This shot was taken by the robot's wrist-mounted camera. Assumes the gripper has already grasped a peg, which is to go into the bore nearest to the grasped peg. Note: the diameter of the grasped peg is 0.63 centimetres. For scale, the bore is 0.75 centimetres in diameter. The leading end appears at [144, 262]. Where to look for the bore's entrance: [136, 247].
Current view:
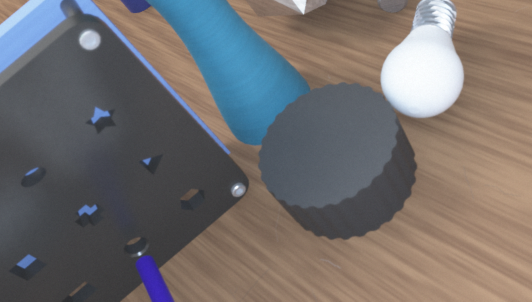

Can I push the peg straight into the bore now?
Yes. It's lined up and straight, so guide it straight in.
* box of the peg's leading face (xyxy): [135, 255, 153, 269]
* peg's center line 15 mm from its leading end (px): [160, 295]
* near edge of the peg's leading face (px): [142, 257]
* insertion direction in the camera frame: [-0.47, -0.54, 0.70]
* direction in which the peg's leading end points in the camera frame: [-0.47, -0.54, 0.69]
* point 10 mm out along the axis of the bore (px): [146, 267]
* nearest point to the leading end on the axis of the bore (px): [144, 263]
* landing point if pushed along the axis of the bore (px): [136, 246]
